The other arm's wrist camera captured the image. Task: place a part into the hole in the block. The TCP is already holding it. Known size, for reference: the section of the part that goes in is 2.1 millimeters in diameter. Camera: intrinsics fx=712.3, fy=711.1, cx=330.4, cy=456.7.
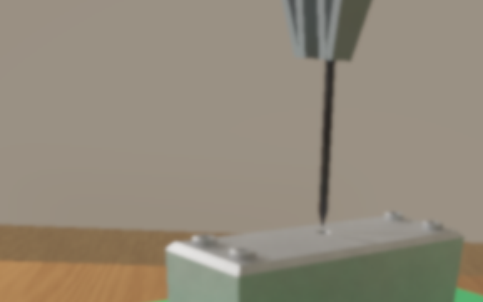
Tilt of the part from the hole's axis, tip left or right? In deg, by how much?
right, 1°
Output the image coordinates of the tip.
(322, 226)
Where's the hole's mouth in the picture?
(322, 231)
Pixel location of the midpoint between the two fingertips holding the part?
(322, 59)
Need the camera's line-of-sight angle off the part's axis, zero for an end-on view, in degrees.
79°
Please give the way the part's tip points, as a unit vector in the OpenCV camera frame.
[-0.06, 0.87, 0.49]
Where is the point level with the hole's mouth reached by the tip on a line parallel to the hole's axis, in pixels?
(322, 232)
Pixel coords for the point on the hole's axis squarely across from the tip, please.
(323, 226)
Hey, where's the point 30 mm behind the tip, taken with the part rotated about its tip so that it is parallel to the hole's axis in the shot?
(331, 71)
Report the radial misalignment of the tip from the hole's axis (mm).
0.4 mm
